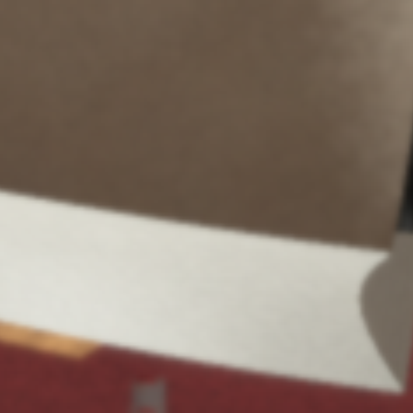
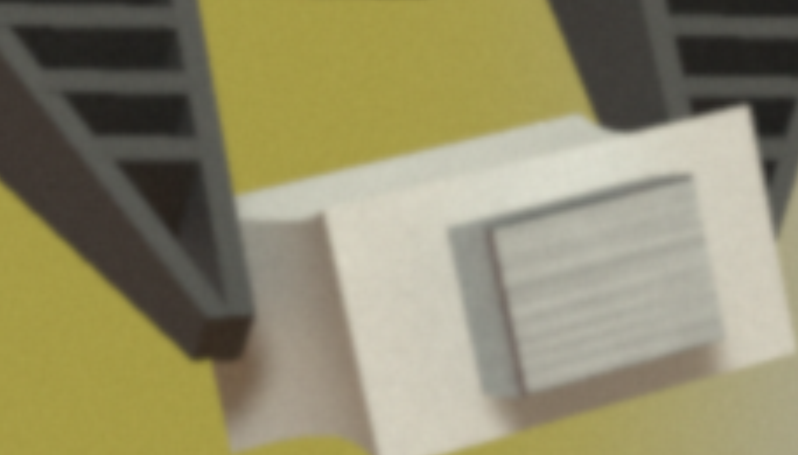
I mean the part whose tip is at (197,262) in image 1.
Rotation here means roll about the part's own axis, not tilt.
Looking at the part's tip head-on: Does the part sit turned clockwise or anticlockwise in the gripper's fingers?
Anticlockwise

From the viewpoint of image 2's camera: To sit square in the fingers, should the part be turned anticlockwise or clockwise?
Clockwise

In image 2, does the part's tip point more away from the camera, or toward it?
Toward

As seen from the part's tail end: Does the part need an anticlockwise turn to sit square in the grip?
Yes
